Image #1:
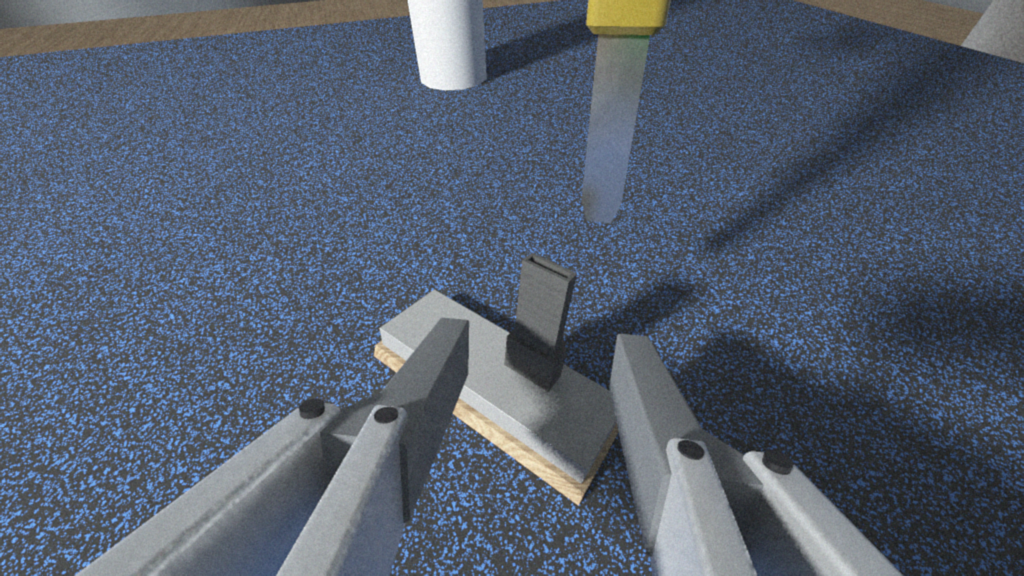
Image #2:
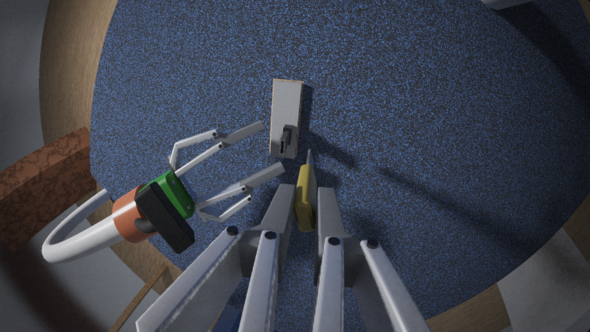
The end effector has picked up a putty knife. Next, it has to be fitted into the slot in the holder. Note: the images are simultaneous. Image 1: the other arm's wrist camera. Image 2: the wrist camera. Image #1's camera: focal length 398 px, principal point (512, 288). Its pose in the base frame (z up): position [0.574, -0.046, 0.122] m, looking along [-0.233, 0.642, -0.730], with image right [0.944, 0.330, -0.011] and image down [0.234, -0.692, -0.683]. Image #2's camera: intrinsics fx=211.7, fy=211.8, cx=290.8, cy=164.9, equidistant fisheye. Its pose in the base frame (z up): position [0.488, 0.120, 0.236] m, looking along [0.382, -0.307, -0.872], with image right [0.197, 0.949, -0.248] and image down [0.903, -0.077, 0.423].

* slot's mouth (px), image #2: (282, 147)
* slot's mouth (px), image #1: (549, 266)
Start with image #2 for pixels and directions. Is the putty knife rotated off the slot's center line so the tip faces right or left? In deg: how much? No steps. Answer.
right, 1°
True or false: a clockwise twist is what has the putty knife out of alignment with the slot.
False
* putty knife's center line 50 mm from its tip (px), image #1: (620, 64)
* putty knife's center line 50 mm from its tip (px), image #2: (309, 171)
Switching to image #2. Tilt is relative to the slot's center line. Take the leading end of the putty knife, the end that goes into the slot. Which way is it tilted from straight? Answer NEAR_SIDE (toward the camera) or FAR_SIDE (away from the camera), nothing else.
FAR_SIDE
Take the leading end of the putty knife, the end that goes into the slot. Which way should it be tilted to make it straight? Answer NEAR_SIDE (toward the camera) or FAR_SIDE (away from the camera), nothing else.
NEAR_SIDE
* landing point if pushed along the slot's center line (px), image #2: (311, 152)
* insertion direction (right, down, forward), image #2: [0.11, -0.44, 0.89]
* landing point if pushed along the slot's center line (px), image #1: (596, 229)
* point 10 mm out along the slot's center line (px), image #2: (280, 150)
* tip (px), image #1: (598, 221)
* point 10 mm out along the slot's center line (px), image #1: (553, 240)
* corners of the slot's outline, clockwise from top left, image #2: (281, 140), (284, 141), (283, 153), (280, 153)
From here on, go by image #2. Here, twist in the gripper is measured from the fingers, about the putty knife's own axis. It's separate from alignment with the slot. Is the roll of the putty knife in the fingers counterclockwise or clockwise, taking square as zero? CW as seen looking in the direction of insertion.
counterclockwise
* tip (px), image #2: (311, 153)
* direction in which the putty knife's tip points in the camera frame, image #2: [0.12, -0.36, 0.93]
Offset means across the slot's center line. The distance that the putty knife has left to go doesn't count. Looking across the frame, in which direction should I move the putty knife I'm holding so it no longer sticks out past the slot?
To the left.
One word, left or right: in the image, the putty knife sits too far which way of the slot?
right
